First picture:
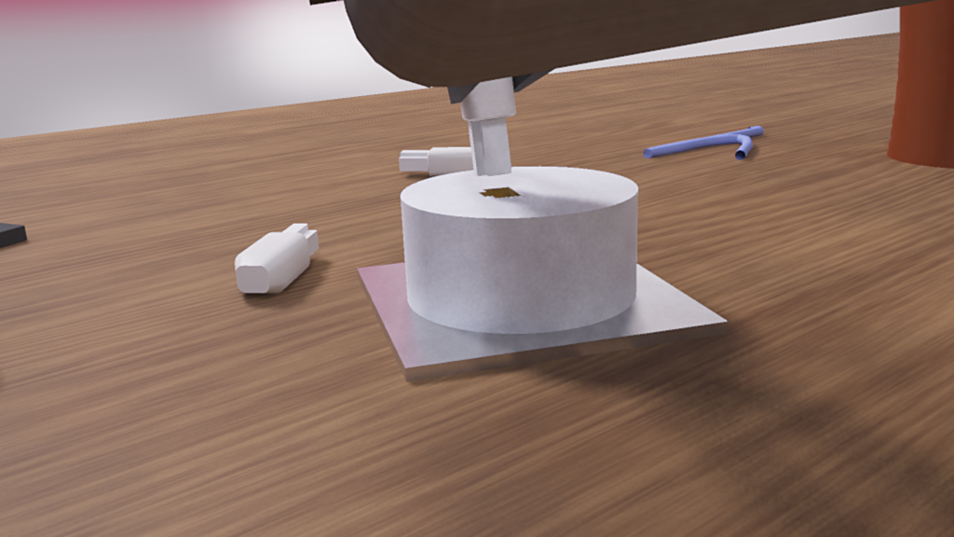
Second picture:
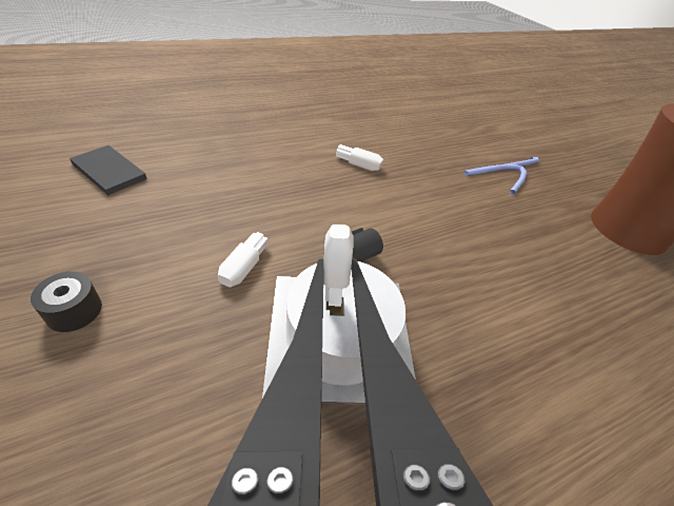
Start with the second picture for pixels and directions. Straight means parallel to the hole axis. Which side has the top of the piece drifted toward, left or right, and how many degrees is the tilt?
Left, 4°

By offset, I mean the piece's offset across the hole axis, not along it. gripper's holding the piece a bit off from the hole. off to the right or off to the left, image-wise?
to the left

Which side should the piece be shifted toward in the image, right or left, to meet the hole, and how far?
Right, 2 mm

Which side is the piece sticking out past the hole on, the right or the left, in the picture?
left

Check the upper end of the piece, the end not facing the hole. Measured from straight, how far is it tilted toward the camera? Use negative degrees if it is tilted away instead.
-4°
